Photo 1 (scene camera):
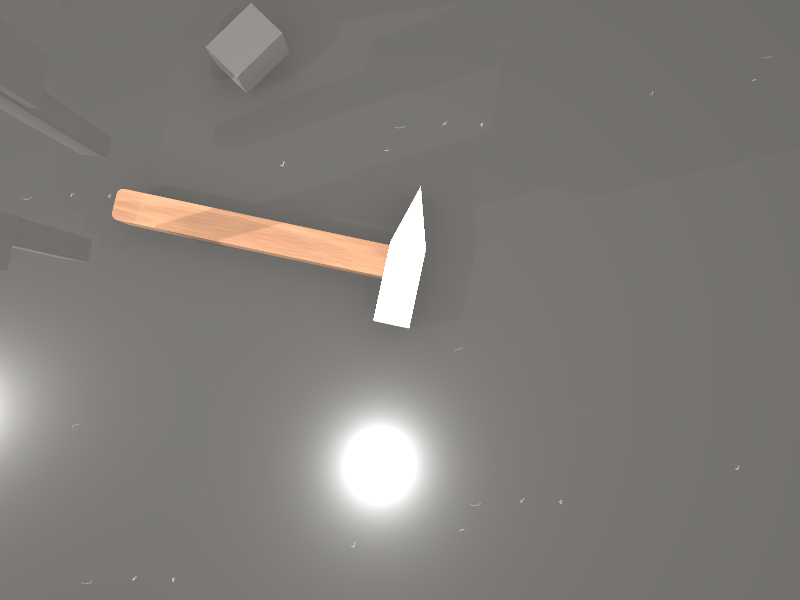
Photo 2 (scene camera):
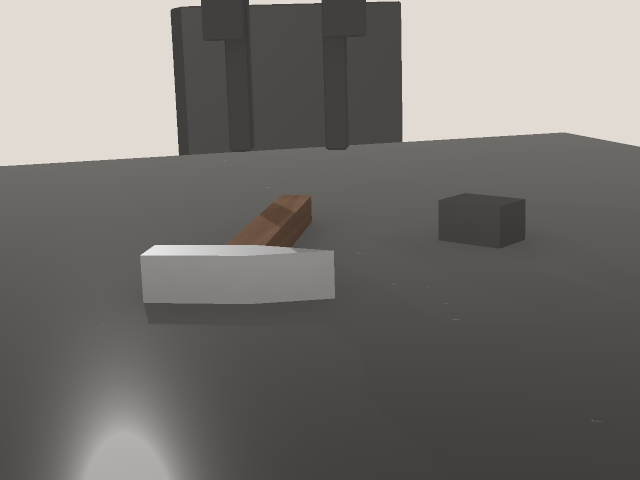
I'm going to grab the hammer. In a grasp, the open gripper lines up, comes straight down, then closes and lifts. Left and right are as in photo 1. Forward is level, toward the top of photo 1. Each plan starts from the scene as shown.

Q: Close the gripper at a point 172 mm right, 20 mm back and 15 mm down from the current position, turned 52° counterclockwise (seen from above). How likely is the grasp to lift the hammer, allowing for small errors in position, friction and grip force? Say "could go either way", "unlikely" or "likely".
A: unlikely

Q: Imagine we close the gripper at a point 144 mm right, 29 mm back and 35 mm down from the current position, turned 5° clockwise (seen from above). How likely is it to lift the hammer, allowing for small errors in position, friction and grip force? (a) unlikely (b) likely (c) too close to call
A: b

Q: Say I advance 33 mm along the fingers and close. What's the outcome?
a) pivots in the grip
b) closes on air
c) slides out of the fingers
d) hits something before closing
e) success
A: a

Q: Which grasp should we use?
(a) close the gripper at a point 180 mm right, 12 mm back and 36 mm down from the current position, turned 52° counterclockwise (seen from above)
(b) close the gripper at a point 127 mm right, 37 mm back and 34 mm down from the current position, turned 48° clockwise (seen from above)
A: (a)

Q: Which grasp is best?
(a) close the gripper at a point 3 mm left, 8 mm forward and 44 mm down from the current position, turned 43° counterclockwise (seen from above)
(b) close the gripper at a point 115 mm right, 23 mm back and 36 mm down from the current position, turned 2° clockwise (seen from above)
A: (b)

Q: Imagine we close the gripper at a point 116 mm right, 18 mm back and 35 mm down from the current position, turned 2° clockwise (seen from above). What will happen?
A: It's held firmly, and lifts cleanly.

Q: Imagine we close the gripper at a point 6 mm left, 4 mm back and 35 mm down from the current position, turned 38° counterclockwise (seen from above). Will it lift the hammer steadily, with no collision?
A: No.

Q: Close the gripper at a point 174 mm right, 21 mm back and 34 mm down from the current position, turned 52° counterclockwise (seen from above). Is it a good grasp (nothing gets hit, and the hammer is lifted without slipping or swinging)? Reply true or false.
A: true

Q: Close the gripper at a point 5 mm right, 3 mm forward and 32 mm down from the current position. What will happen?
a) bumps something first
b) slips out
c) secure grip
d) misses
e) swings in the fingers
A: e
